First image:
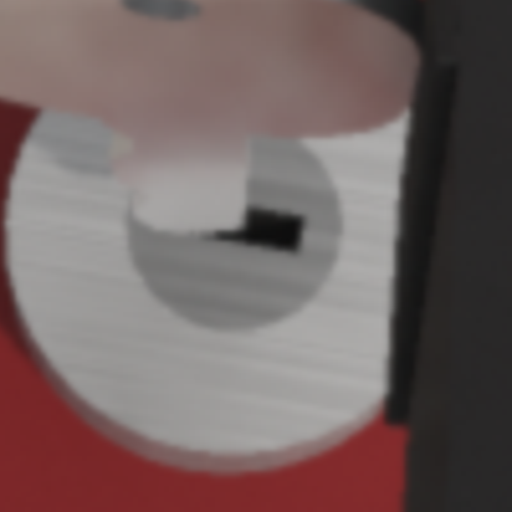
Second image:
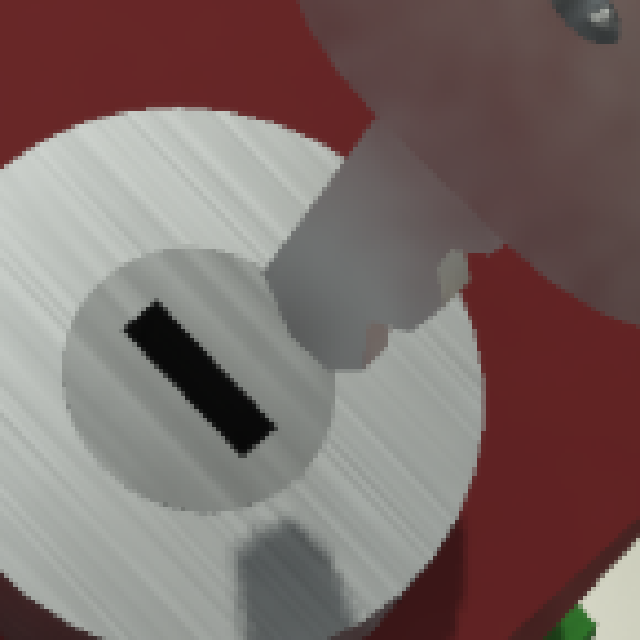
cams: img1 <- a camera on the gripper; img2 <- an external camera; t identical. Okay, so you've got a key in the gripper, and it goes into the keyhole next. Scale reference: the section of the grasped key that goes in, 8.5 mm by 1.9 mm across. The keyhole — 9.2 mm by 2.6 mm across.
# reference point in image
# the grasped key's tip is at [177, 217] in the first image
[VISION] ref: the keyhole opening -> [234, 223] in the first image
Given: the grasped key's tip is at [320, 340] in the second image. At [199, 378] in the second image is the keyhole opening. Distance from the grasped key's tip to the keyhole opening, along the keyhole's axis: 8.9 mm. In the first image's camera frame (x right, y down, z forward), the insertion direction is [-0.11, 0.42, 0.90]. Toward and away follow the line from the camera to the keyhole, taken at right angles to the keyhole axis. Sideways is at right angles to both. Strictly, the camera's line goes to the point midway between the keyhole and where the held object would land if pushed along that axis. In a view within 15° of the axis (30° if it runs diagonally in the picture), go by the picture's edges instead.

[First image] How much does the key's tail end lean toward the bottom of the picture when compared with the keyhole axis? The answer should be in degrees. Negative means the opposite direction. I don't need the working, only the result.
0

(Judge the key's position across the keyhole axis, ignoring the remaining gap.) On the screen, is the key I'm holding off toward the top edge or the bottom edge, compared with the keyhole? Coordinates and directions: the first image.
bottom

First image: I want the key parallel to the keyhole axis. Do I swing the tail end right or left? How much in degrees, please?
2° right

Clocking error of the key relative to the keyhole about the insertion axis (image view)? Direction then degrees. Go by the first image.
CCW 3 deg

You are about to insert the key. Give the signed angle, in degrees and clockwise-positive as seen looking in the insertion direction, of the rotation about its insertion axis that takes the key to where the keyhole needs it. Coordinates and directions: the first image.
+3°
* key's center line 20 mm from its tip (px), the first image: [172, 128]
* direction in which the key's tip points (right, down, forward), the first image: [-0.07, 0.42, 0.91]
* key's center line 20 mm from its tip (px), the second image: [430, 201]
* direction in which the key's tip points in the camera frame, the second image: [-0.17, 0.31, 0.94]
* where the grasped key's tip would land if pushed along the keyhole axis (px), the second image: [283, 398]
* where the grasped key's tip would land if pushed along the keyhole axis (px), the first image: [173, 251]
